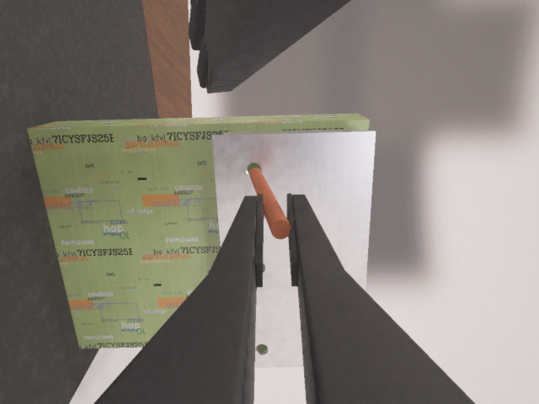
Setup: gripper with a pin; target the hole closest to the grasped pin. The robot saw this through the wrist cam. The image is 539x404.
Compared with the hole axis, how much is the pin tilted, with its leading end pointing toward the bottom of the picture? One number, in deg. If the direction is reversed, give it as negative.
3
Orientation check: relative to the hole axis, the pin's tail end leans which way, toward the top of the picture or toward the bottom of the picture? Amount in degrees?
3° up
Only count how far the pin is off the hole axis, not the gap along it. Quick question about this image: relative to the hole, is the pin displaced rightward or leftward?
It's displaced rightward.
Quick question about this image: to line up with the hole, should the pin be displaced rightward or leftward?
It should be displaced leftward.
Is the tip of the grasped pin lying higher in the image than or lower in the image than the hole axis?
Lower
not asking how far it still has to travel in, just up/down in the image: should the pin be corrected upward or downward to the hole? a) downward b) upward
b
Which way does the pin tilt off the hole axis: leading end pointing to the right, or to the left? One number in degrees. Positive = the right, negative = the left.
-8
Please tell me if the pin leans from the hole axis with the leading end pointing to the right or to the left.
Left
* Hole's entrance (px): [253, 169]
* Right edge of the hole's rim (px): [260, 169]
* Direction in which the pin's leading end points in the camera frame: [-0.14, -0.28, 0.95]
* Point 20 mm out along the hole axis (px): [251, 182]
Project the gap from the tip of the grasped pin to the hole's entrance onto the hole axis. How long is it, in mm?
Unclear when looking along the axis: roughly 0 to 19 mm. A side view would settle it.
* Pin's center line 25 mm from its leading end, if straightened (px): [252, 190]
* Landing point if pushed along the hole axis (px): [255, 172]
